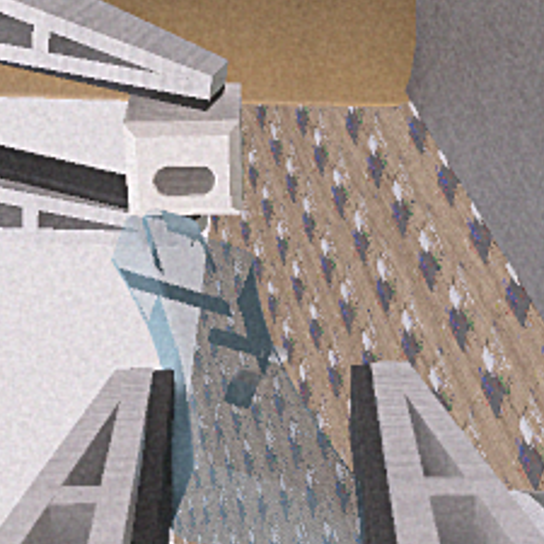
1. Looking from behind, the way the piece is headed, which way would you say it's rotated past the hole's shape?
Clockwise.
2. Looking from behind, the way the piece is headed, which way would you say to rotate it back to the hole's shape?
Counterclockwise.
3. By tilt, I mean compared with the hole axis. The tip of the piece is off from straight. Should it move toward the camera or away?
toward
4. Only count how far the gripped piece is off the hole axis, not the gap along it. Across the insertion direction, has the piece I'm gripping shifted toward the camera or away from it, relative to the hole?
It has shifted toward the camera.
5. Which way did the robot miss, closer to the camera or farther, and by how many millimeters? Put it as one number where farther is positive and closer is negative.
-2.1 mm
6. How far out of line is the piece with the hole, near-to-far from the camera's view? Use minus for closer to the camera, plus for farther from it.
-2.1 mm
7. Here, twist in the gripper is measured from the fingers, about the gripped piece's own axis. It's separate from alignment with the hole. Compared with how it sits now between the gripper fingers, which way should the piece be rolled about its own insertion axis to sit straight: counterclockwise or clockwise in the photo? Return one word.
counterclockwise
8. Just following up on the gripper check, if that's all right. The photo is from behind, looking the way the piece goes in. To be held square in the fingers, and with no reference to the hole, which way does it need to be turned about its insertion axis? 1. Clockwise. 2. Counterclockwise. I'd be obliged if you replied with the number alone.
2
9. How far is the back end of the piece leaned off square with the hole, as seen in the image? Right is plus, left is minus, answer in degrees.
9°
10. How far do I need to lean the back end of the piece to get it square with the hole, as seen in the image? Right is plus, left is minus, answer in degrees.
-9°
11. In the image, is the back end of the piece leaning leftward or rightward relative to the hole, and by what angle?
Rightward, 9°
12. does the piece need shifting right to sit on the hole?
yes
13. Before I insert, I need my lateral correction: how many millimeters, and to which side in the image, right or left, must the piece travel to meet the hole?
1.3 mm, right
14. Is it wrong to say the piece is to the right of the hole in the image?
Yes
